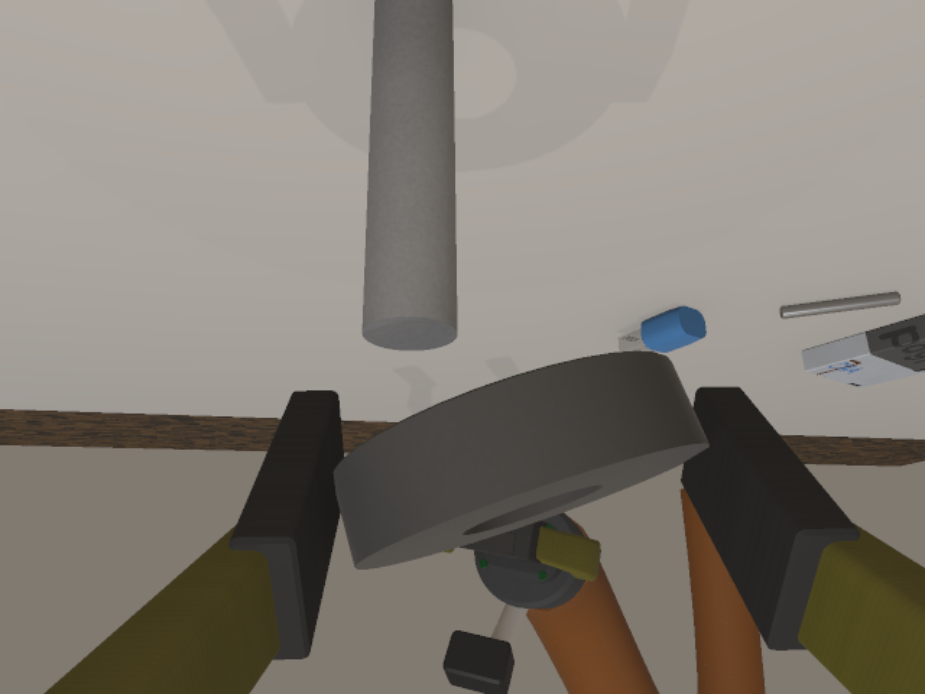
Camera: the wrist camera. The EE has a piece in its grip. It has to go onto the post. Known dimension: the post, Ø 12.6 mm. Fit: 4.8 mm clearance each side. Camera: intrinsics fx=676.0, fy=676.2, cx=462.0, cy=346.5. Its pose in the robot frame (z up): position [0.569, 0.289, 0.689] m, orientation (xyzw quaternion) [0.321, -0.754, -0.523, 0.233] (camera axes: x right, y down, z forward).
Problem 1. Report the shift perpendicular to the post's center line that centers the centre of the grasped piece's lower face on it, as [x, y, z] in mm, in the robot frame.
[23.8, -4.1, 0.0]
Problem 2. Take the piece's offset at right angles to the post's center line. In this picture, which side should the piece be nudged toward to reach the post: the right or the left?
It should be nudged toward the left.
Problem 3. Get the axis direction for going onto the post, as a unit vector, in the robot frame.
[0.00, 0.00, -1.00]
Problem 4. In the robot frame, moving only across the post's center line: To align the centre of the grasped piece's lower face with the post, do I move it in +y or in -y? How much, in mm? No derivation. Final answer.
-y, 4 mm
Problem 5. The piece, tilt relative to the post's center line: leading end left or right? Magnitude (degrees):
Left, 17°
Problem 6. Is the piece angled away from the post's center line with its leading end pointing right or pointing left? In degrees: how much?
Left, 17°
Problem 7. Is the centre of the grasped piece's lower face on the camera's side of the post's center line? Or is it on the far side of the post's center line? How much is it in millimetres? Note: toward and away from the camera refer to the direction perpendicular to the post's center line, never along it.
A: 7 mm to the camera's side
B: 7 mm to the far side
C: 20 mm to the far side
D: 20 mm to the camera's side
C
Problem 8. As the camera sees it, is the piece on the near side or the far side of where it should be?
the far side
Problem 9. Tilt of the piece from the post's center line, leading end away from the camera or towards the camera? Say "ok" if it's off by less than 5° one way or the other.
ok
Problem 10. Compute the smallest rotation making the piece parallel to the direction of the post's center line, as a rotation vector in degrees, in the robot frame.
[-13, 11, 0]
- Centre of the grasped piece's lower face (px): [503, 427]
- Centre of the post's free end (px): [410, 334]
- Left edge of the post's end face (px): [362, 335]
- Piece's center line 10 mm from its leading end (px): [525, 489]
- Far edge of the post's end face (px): [413, 350]
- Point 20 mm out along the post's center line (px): [408, 486]
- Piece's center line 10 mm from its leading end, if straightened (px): [506, 492]
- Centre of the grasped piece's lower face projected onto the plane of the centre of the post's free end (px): [501, 378]
